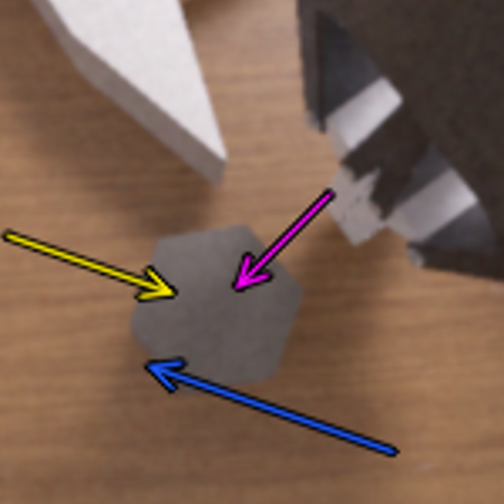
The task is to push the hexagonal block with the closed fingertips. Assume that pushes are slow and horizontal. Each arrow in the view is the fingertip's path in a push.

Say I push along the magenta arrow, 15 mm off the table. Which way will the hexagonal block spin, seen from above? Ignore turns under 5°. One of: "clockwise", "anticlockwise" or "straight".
straight
